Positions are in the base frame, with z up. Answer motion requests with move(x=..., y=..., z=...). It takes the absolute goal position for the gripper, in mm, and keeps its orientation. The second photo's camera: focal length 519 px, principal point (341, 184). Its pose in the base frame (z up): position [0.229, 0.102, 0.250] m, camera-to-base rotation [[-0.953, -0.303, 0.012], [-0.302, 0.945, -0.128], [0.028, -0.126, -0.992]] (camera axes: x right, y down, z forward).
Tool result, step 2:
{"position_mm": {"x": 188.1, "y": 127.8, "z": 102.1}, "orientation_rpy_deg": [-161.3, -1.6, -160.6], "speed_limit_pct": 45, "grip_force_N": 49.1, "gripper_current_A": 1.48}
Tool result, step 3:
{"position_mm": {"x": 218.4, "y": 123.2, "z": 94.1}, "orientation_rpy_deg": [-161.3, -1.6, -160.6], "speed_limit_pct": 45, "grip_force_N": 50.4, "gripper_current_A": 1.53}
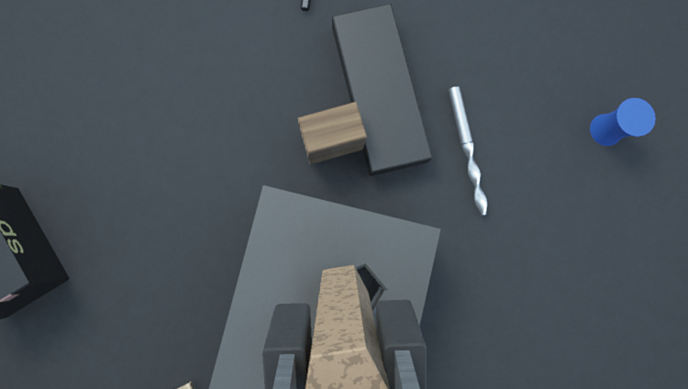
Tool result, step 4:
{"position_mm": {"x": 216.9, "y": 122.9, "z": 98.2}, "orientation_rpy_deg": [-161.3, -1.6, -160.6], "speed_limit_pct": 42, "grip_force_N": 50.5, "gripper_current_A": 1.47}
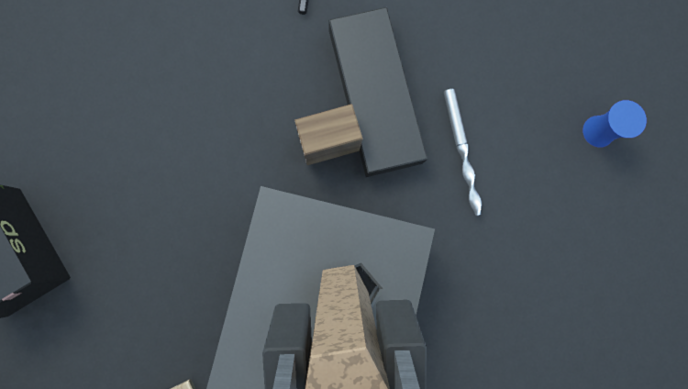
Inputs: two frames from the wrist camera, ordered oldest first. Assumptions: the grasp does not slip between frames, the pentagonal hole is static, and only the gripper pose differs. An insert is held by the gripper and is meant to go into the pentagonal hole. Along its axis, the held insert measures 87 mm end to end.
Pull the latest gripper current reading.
1.47 A

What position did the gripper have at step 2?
{"x": 188.1, "y": 127.8, "z": 102.1}
